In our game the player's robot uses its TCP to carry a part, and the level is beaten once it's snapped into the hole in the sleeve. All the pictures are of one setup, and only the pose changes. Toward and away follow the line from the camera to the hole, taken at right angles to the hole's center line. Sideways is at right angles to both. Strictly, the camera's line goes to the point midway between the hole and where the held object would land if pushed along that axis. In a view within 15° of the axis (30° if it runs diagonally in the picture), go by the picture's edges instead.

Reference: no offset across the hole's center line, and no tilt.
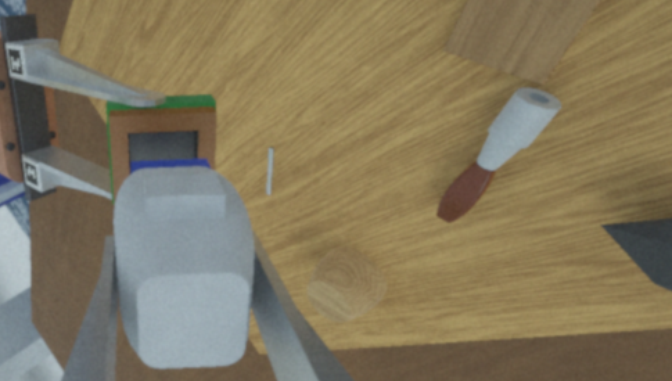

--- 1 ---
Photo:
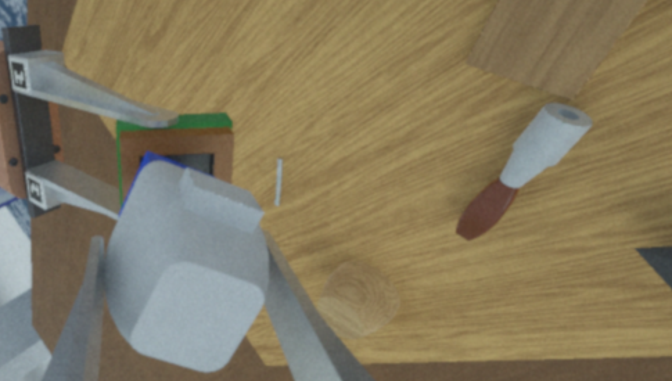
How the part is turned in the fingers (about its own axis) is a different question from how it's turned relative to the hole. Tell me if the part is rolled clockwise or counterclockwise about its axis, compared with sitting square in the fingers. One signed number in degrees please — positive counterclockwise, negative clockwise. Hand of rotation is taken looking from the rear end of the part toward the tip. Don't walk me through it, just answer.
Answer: -24.9

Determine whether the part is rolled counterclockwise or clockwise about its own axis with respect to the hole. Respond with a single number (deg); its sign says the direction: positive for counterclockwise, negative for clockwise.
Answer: -25.0

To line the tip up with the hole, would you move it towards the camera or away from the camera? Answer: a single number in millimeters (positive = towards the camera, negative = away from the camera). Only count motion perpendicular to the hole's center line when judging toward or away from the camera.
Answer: -5

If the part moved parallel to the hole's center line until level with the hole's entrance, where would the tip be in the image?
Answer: (163, 179)

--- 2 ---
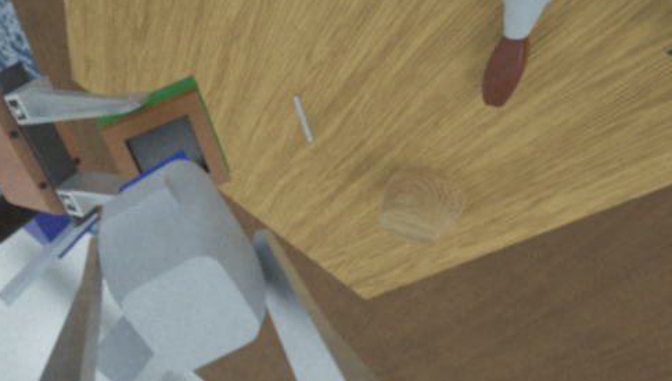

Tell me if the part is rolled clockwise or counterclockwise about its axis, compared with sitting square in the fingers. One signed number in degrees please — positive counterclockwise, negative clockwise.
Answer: 30.6

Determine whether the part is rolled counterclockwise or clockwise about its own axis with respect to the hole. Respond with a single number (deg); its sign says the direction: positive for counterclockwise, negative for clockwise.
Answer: 9.4

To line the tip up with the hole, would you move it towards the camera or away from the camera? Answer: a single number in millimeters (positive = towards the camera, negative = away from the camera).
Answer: 2

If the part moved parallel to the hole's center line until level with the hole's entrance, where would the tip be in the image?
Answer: (163, 162)

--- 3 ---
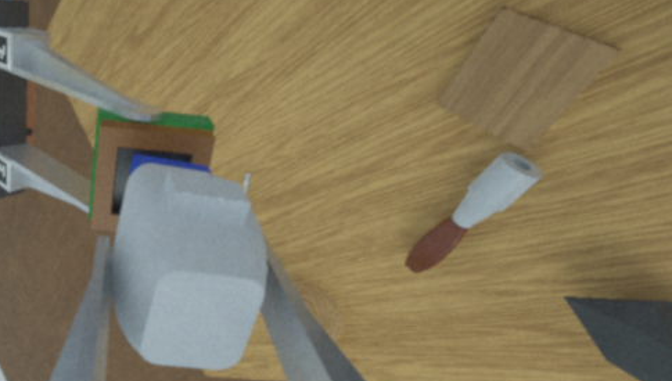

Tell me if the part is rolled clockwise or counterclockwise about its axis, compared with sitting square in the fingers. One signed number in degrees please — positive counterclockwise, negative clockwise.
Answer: -13.6

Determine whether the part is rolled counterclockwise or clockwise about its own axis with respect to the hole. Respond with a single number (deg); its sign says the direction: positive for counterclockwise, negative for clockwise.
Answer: -4.8

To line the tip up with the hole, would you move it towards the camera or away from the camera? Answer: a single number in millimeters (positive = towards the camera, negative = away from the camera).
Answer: -2

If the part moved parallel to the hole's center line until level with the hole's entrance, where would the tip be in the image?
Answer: (160, 179)

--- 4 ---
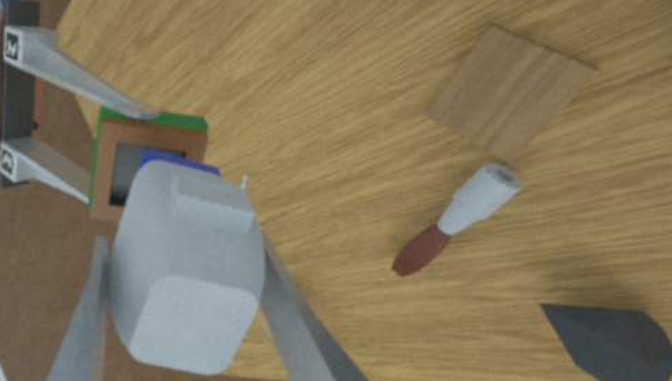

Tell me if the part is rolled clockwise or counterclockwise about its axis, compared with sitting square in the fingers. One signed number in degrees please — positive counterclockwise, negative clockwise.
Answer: -17.9

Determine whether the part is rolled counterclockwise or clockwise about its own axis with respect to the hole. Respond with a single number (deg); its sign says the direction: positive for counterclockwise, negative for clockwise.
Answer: -7.2

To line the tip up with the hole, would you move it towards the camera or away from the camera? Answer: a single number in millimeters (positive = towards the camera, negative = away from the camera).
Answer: -5

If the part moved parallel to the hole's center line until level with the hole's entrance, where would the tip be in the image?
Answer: (165, 164)

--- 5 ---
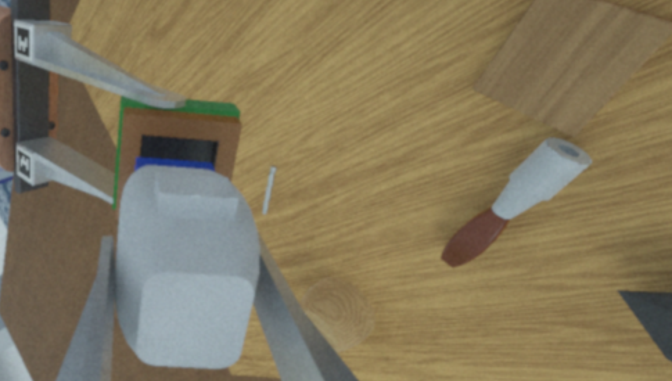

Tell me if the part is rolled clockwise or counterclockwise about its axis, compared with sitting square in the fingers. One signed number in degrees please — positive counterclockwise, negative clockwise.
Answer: -7.1

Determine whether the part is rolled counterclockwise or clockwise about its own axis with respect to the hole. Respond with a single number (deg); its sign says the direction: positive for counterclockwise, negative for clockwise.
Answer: 0.1

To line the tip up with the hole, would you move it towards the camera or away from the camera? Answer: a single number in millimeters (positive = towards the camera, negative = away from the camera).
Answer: 2

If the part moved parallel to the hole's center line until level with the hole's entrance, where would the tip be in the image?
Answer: (167, 181)

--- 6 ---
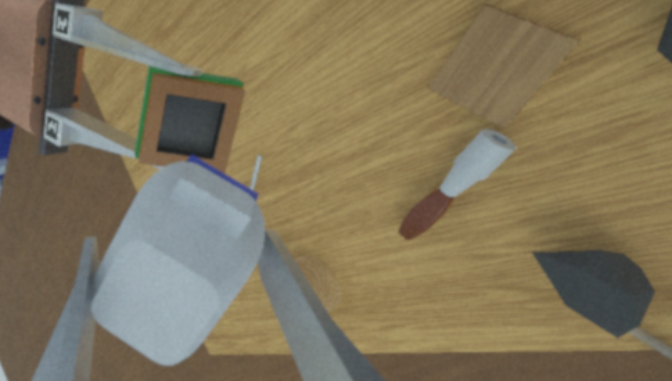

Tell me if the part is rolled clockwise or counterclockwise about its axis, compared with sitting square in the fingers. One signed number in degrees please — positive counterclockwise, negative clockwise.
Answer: -28.6

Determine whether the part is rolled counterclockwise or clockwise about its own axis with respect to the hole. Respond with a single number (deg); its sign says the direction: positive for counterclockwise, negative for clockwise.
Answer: -16.5

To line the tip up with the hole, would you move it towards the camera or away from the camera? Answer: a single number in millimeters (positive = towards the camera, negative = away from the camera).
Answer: 8

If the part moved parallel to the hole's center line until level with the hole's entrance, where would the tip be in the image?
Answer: (187, 149)

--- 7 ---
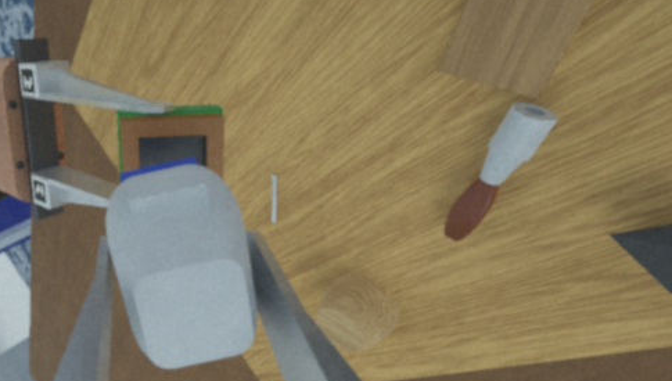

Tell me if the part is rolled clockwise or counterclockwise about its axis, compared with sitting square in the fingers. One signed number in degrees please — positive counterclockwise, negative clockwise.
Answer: 10.2

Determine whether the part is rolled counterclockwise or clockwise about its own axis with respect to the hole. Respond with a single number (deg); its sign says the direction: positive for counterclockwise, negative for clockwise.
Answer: 10.3

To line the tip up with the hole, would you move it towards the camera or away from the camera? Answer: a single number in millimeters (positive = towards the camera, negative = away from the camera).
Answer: 0

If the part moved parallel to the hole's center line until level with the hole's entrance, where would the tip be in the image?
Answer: (159, 173)
